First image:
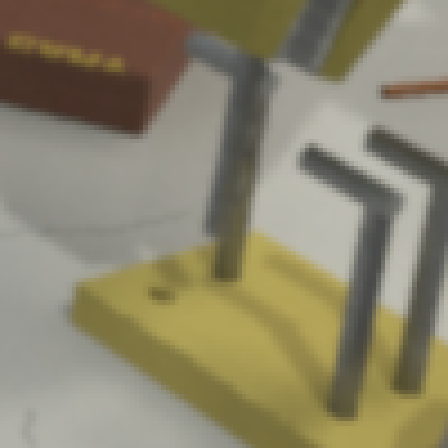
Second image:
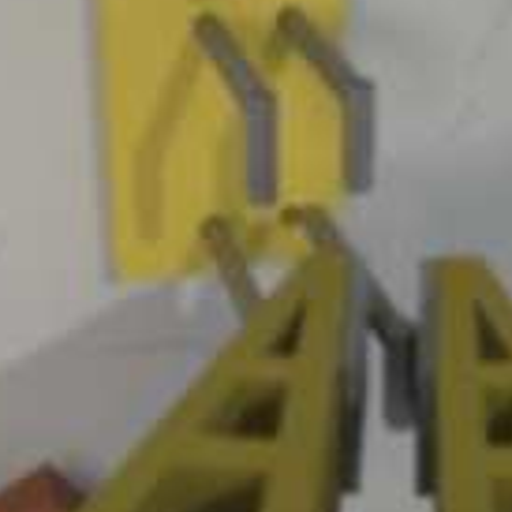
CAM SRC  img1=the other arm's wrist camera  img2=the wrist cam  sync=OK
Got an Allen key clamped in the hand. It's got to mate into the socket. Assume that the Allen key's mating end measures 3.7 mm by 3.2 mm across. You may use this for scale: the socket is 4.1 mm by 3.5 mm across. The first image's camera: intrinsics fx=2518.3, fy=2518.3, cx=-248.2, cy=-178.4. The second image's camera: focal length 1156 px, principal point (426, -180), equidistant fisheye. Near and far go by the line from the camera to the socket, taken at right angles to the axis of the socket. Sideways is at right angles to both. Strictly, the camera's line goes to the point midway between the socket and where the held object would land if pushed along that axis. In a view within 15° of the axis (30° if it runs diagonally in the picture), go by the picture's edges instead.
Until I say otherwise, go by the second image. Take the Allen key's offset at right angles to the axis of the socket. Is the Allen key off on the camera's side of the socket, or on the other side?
the camera's side

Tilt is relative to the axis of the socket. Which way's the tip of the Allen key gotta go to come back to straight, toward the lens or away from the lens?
Toward
